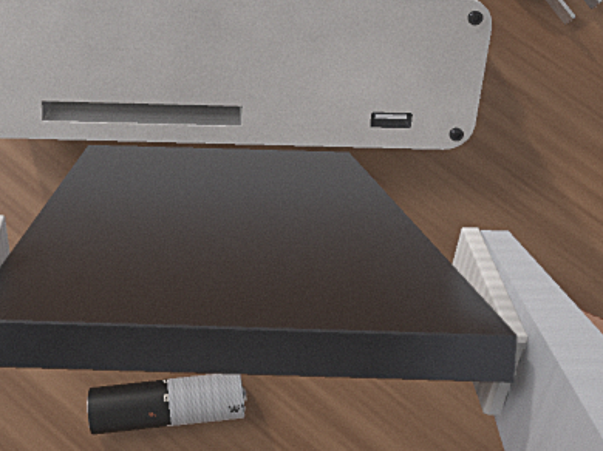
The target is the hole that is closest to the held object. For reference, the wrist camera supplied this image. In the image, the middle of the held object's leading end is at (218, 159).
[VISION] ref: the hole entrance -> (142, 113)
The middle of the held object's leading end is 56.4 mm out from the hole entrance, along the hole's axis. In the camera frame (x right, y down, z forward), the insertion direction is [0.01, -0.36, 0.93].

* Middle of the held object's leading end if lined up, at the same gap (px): (124, 207)

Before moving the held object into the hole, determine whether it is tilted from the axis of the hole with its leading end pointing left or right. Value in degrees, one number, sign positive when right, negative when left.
+1

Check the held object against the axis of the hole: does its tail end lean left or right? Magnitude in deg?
Left, 1°
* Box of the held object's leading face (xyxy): [88, 144, 348, 175]
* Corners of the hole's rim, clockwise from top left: (41, 101), (242, 106), (241, 126), (42, 121)

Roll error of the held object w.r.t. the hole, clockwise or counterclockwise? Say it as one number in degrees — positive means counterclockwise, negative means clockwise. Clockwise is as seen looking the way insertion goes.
0

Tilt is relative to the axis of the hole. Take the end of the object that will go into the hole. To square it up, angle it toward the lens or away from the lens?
Toward the lens
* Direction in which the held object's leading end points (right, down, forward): [0.01, -0.12, 0.99]

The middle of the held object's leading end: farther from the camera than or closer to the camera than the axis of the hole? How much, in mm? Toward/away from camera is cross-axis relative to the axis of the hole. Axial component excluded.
Closer, 14.6 mm
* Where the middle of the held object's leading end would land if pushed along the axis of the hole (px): (214, 75)
